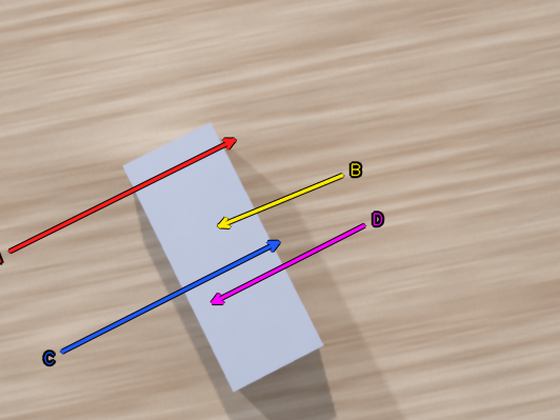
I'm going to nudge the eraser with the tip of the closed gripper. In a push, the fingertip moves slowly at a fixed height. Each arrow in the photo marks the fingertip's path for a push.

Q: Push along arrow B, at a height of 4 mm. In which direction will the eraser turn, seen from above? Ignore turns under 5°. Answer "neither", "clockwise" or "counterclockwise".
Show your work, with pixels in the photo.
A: The push goes from (342, 175) to (219, 225).
In the photo, it goes mostly left.
The center of mass is at (221, 254).
The push's line passes above the center of mass.
Pushing left, above the center of mass, turns it counterclockwise.
Answer: counterclockwise
